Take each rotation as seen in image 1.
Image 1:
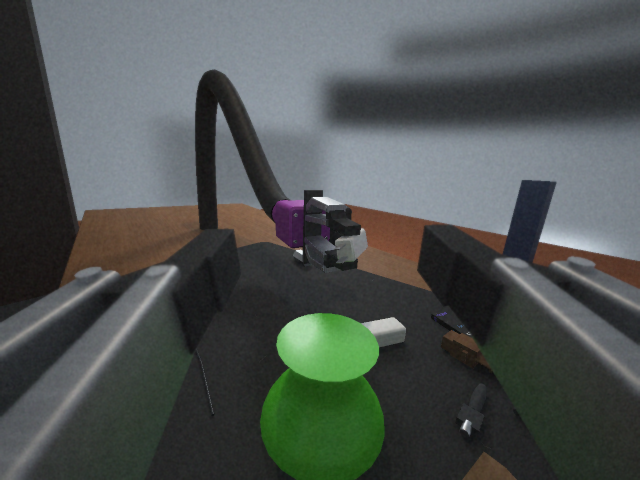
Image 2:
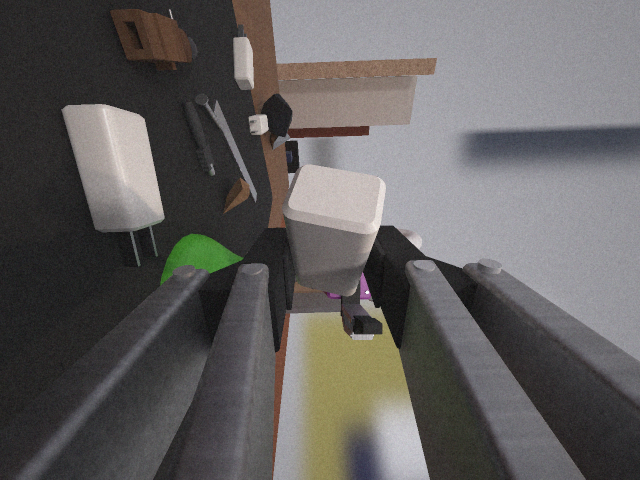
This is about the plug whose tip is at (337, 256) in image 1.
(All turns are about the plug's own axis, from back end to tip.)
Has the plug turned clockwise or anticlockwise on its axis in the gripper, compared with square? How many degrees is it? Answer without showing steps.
anticlockwise, 15 degrees
